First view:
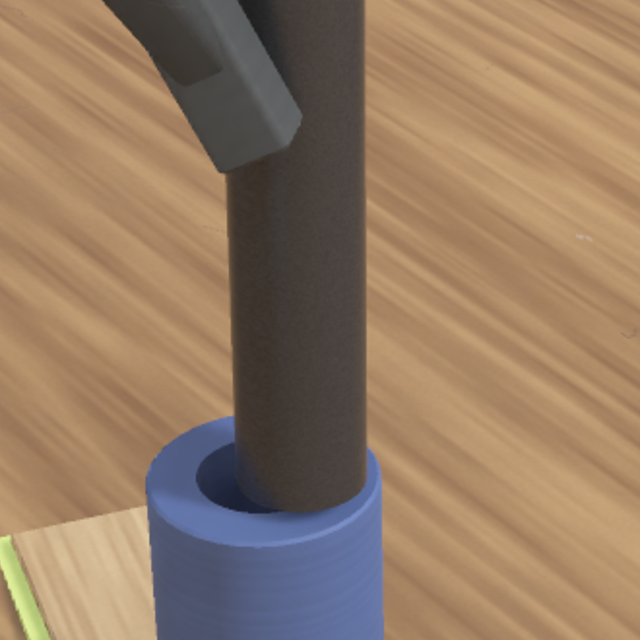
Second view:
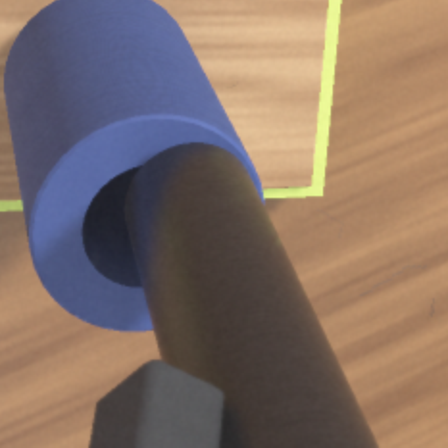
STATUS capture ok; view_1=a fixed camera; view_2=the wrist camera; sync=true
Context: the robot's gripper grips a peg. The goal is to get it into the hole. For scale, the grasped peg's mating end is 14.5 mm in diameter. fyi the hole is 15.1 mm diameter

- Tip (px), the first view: (301, 476)
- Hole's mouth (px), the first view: (263, 474)
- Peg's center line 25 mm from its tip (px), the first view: (297, 275)
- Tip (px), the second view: (190, 203)
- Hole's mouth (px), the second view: (150, 226)
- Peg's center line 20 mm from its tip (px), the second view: (221, 291)
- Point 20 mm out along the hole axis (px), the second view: (181, 319)
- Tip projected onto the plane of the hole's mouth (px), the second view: (187, 197)
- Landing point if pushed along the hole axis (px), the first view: (302, 487)
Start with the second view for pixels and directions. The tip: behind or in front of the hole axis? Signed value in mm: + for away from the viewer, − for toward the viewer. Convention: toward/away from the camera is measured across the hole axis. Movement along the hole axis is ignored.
-1.5
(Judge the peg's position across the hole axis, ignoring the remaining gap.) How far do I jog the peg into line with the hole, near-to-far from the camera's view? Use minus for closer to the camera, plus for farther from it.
+1.5 mm
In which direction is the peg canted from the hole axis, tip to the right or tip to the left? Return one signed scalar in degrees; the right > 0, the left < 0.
+1
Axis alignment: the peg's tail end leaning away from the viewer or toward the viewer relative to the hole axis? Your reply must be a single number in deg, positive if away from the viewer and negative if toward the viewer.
-2
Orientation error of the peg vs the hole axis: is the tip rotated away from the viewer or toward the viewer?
Away
